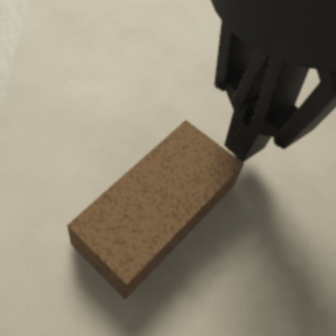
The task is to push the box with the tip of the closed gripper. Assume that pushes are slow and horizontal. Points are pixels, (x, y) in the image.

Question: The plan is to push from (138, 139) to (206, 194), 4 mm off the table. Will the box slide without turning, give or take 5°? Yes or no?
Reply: No
